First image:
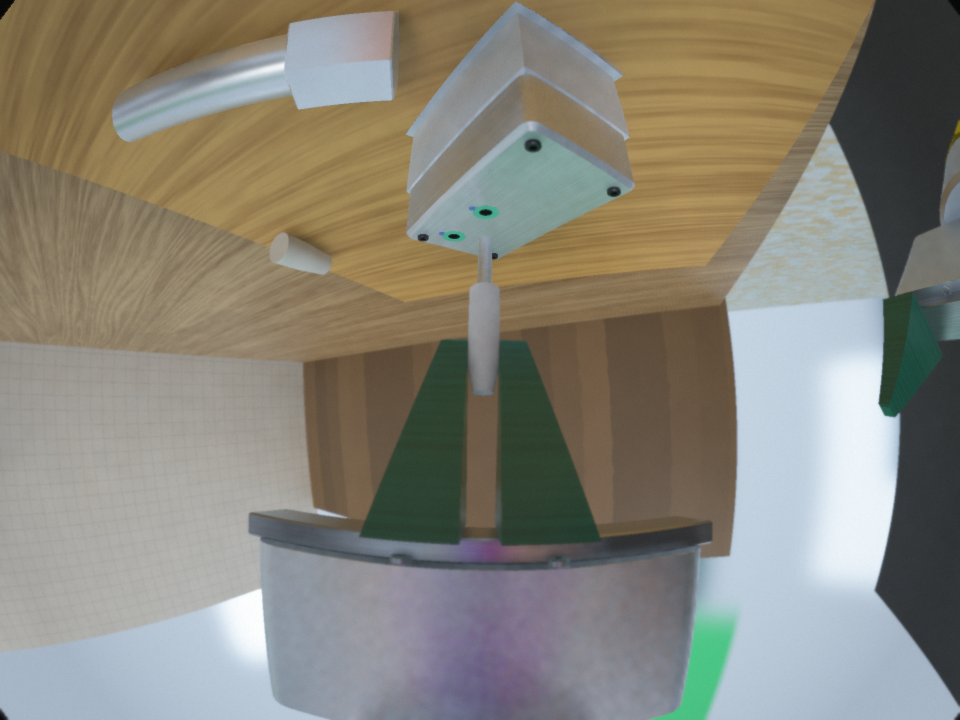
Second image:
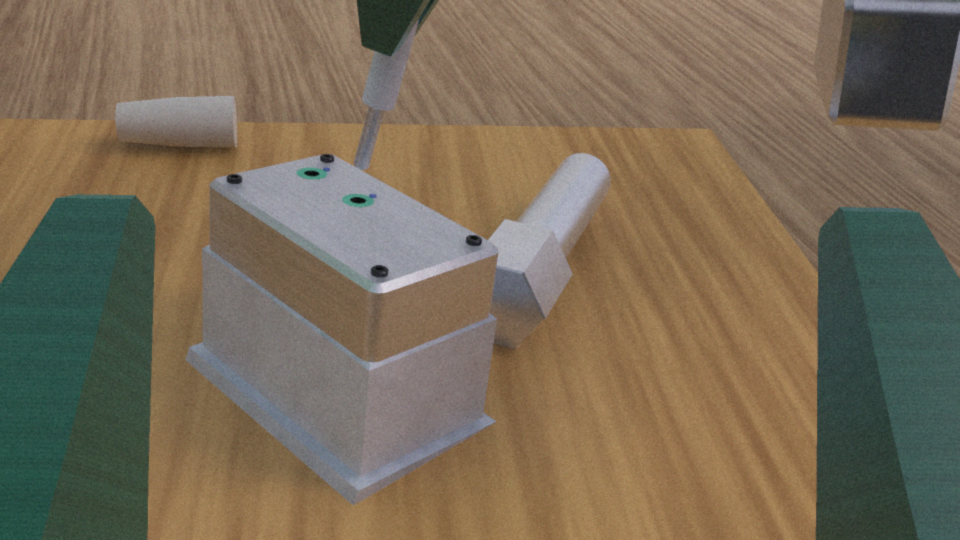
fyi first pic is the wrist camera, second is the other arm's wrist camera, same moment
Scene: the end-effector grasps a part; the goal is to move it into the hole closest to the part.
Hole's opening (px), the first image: (485, 212)
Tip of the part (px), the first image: (485, 238)
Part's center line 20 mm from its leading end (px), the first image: (484, 296)
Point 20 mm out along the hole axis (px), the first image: (485, 271)
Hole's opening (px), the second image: (358, 200)
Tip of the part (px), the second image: (360, 167)
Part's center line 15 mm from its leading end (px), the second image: (375, 114)
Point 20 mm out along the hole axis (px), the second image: (363, 127)
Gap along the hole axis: 9 mm
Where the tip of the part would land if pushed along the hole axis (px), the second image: (358, 200)
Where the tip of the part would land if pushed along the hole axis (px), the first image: (485, 212)
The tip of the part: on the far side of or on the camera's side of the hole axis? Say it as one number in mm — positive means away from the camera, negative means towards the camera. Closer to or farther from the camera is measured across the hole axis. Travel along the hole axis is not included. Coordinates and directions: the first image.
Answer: 0
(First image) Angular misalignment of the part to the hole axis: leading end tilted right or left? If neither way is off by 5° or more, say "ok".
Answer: ok
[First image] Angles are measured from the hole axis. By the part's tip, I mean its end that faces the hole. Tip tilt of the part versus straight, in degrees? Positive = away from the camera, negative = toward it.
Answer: +11°
